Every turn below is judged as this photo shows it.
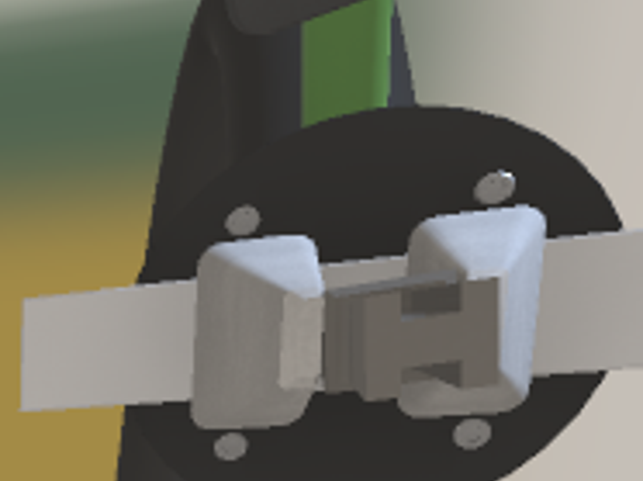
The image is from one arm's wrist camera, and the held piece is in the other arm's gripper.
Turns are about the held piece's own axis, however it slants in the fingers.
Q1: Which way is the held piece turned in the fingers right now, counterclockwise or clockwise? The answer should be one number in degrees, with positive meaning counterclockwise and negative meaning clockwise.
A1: +4
